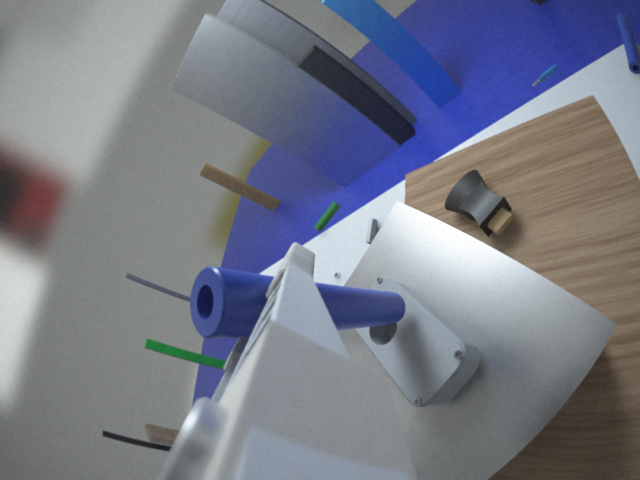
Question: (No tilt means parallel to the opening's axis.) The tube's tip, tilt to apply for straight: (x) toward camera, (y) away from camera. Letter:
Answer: x
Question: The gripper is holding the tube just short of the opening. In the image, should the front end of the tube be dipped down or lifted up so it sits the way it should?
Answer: down
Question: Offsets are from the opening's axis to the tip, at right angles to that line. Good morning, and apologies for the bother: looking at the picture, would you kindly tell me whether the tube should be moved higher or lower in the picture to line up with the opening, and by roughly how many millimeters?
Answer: Lower, by 12.1 mm
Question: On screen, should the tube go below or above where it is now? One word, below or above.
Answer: below
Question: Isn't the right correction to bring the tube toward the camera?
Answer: No
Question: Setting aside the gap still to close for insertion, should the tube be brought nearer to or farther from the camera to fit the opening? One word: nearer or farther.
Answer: farther
